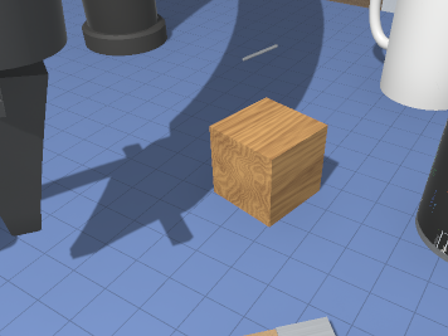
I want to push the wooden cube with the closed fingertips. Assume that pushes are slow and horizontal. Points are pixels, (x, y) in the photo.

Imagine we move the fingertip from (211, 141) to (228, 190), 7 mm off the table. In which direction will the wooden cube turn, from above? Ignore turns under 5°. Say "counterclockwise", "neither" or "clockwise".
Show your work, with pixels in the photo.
In the photo, it goes mostly down.
The center of mass is at (267, 160). Projected to the push's height, it's at (267, 182).
The push's line passes left of the center of mass.
Pushing down, left of the center of mass, turns it counterclockwise.
Answer: counterclockwise
